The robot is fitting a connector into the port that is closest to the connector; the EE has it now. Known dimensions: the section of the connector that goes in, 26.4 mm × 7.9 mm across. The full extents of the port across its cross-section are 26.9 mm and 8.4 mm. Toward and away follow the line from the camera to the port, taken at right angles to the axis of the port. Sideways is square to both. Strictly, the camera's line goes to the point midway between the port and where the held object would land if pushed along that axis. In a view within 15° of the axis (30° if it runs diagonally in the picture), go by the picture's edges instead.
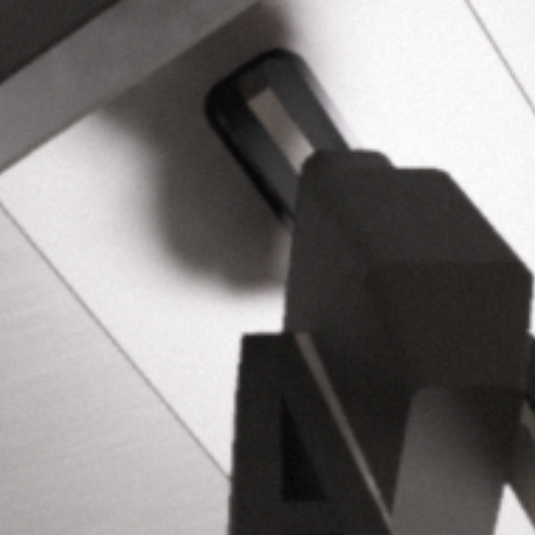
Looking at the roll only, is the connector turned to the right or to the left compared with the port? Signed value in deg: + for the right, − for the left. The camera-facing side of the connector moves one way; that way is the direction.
37
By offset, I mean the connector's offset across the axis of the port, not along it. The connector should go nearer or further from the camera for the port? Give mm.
Nearer, 4 mm.
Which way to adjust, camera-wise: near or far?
Near.
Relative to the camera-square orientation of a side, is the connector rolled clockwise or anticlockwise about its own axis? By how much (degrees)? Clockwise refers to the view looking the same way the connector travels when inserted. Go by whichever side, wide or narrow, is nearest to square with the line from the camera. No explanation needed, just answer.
31° clockwise
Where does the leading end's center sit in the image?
(329, 282)
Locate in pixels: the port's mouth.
(318, 180)
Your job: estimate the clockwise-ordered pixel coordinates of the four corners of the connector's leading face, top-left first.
(301, 147), (395, 147), (355, 404), (270, 405)
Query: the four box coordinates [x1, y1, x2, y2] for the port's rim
[205, 48, 425, 300]
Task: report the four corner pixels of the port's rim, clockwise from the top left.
(205, 101), (283, 48), (425, 255), (350, 300)
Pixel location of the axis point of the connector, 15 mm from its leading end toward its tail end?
(383, 380)
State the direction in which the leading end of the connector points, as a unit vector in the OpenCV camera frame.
[-0.01, -0.41, 0.91]
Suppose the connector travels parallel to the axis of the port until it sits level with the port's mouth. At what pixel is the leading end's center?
(300, 227)
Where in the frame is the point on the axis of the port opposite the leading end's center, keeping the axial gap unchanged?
(350, 232)
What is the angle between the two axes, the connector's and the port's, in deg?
0
